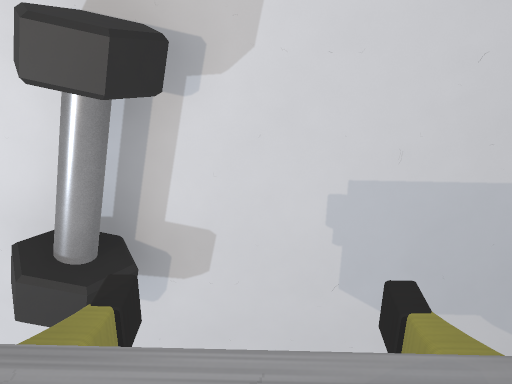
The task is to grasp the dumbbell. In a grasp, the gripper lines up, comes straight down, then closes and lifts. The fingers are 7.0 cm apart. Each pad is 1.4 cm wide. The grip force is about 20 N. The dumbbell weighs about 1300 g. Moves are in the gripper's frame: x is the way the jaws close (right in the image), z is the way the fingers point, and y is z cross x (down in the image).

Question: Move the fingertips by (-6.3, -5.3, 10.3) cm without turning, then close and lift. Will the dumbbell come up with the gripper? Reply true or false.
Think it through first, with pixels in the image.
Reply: Open fingertips: (51, 67) and (203, 69)
Their height above the table: 4.8 cm
Way in: a finger hits the dumbbell at (30, 52).
Answer: false

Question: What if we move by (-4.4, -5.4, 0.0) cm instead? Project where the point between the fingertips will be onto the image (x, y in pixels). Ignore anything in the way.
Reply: (84, 115)

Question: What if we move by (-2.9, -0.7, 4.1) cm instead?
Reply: (184, 218)

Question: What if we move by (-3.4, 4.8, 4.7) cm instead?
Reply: (179, 326)

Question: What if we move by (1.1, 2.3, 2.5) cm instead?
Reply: (291, 315)

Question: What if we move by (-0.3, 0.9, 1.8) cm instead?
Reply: (251, 291)

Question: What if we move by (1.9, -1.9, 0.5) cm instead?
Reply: (328, 238)
